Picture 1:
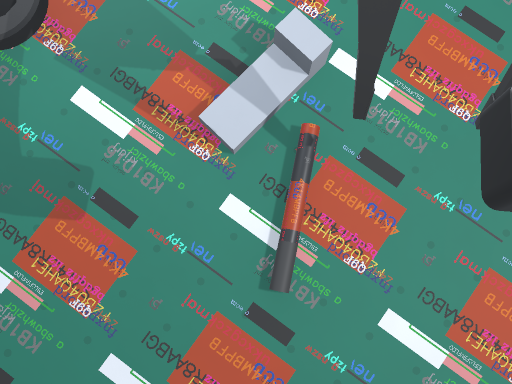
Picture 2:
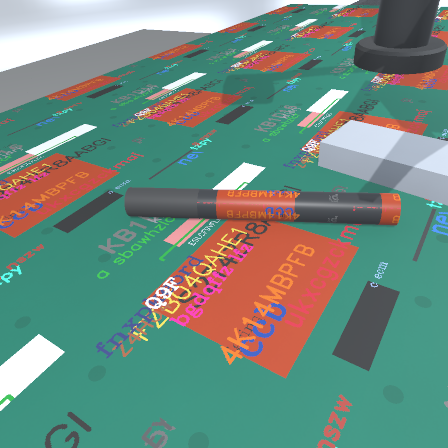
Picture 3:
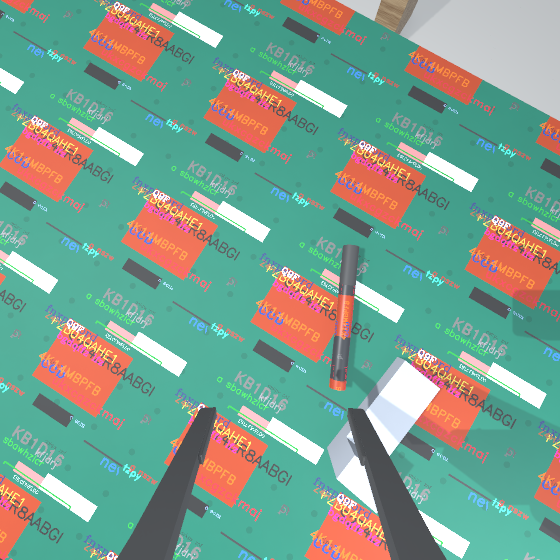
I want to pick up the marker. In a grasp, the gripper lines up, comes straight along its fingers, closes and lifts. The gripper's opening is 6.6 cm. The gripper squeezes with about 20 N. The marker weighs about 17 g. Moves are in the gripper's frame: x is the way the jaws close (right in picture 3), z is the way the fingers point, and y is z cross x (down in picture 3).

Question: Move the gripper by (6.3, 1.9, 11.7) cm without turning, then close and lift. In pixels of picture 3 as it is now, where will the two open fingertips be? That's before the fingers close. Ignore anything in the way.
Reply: (313, 325) and (383, 325)

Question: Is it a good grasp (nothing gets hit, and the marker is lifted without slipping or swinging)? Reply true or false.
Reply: false

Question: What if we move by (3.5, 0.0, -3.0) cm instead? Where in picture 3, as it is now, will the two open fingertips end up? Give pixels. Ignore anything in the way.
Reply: (286, 472) and (453, 473)

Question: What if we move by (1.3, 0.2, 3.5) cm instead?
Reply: (249, 367) and (353, 367)
